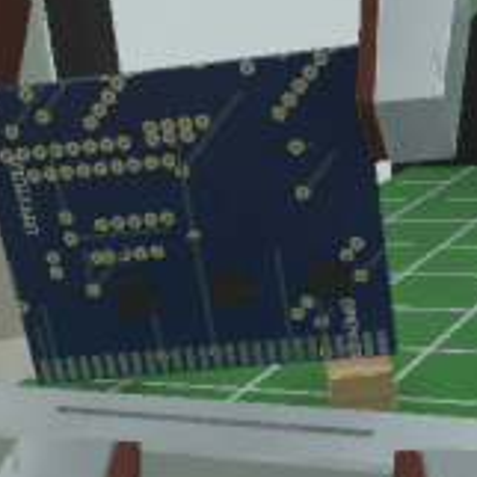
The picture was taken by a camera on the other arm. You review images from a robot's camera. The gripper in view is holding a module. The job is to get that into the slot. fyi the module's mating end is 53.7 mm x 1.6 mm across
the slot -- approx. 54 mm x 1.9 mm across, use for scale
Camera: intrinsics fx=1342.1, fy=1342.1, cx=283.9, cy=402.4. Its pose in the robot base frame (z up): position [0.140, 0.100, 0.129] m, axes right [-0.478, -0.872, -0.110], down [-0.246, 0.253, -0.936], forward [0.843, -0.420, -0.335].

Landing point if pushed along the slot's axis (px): (224, 412)
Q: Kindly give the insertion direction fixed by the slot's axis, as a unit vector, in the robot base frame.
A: [0.08, -0.11, -0.99]
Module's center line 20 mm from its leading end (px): (190, 239)
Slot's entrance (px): (206, 420)
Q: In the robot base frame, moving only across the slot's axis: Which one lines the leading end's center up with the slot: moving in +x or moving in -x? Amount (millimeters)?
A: 0 mm
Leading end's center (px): (214, 367)
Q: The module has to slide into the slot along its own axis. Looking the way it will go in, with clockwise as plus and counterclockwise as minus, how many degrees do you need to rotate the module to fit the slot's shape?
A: +20°
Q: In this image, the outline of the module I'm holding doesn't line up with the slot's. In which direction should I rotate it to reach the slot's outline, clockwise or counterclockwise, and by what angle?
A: Clockwise, 20°.
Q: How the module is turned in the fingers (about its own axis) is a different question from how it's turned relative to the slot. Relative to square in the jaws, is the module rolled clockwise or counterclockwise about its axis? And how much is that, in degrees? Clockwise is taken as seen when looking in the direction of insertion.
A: 4° counterclockwise
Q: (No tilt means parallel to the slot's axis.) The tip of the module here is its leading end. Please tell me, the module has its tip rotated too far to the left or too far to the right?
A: Too far to the left.
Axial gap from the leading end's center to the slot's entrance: 7 mm
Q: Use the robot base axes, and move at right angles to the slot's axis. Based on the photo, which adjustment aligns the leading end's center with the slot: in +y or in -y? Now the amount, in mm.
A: 3 mm +y
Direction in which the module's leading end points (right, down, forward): [0.15, 0.88, 0.45]
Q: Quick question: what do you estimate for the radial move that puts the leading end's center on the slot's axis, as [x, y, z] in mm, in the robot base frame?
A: [-0.2, 3.2, -0.4]
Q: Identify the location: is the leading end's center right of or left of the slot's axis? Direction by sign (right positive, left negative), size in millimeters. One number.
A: 3
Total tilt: 2°
